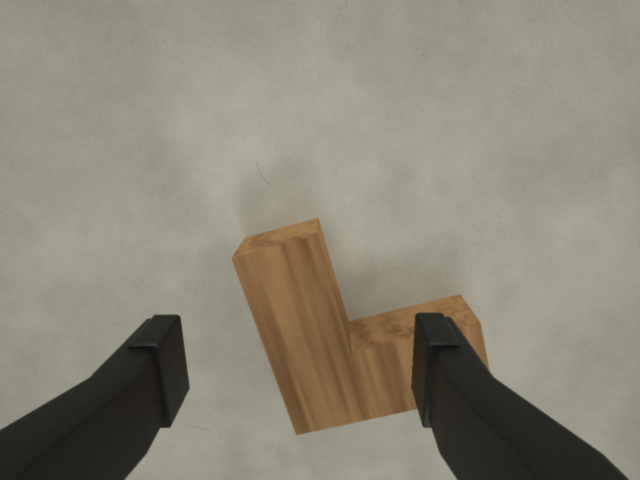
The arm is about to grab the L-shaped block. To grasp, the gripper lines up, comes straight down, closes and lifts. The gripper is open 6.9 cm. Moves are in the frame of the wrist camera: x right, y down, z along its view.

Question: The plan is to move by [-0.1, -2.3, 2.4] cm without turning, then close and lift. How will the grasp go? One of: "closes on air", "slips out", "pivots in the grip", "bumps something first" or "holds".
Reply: holds

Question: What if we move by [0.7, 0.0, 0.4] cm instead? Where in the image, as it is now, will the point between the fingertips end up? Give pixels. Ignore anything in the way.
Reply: [320, 349]
